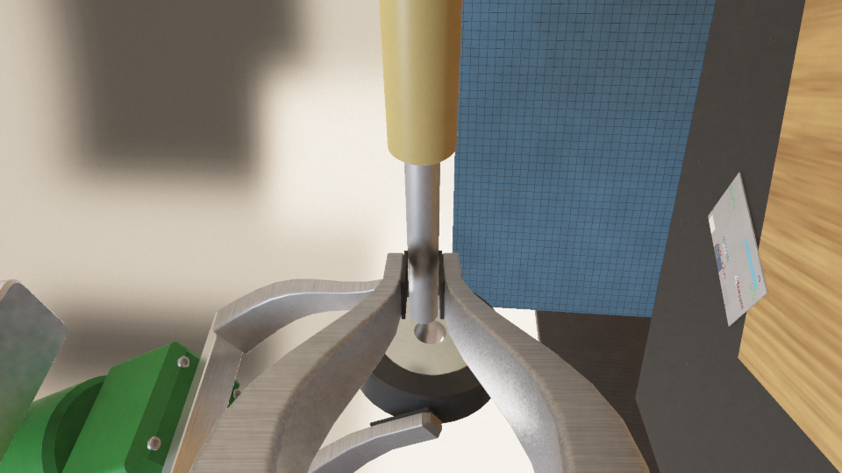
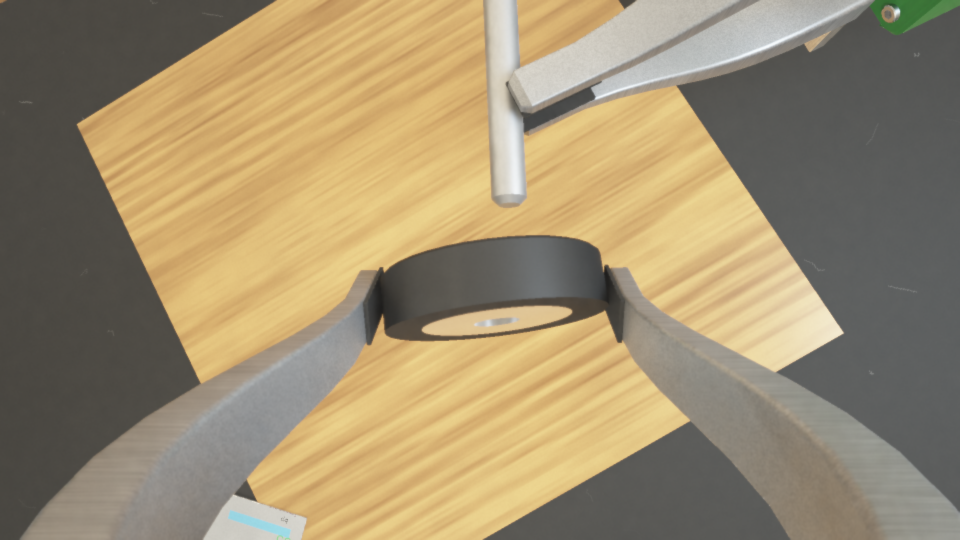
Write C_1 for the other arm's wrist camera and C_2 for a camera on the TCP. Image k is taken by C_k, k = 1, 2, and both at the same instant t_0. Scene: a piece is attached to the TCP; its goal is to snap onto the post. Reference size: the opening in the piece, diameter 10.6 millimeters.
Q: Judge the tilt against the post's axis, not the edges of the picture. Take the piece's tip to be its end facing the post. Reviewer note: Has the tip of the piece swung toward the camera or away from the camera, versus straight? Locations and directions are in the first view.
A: The tip has swung 4.7° away from the camera.
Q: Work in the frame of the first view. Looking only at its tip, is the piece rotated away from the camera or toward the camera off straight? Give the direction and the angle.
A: Away from the camera, 4.7°
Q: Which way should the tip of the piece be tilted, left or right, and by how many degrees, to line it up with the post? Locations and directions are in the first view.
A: Left, 4.8 degrees
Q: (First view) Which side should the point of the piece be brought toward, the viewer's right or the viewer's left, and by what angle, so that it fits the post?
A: The viewer's left, 4.8°
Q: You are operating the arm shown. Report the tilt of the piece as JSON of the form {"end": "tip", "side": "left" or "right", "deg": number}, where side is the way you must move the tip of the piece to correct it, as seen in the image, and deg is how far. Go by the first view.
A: {"end": "tip", "side": "left", "deg": 4.8}
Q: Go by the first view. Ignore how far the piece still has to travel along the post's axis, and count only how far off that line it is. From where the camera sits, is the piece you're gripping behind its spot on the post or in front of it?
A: Behind
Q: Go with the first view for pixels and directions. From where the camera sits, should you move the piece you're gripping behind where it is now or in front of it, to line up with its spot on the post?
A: In front
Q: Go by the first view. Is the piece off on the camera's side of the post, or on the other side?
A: the other side
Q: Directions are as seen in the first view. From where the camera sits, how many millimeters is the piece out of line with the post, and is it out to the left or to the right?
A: 2 mm, to the right
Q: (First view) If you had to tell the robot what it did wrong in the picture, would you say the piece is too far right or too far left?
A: I'd say it's too far right.
